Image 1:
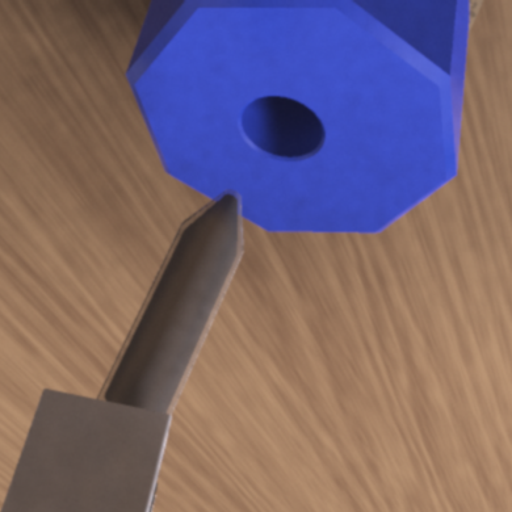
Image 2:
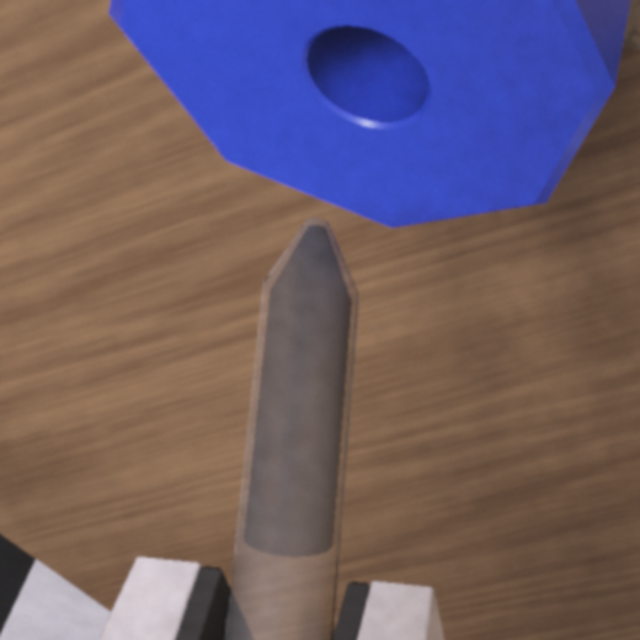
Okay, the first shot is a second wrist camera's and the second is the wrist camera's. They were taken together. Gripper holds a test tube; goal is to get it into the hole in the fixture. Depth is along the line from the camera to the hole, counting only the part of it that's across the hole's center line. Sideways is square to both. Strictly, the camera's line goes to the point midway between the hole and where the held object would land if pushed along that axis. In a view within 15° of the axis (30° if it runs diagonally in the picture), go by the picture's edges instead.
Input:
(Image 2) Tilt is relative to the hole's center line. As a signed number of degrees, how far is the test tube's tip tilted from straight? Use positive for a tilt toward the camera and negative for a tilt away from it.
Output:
+5.9°

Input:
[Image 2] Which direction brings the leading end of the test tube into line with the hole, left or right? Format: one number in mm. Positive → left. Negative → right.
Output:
0

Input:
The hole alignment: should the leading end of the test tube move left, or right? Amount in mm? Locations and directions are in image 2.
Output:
0 mm

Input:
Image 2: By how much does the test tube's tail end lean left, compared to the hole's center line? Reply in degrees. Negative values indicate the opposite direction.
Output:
-10.3

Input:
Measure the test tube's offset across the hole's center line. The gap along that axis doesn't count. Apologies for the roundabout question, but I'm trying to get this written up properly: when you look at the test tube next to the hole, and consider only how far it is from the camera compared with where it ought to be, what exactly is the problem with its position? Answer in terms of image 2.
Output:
It's too far from the camera

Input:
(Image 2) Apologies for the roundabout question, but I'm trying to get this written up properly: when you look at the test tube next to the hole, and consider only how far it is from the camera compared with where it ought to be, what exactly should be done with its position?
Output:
Move it closer to the camera
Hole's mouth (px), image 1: [281, 129]
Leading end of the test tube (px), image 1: [233, 194]
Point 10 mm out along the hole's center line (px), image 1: [272, 173]
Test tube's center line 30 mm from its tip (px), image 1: [156, 360]
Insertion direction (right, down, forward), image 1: [0.05, -0.84, 0.54]
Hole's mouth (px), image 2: [366, 79]
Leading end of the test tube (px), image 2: [317, 223]
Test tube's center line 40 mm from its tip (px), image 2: [286, 565]
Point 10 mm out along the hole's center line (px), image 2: [346, 139]
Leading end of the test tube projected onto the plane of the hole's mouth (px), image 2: [355, 111]
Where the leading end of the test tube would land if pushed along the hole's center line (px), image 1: [253, 111]
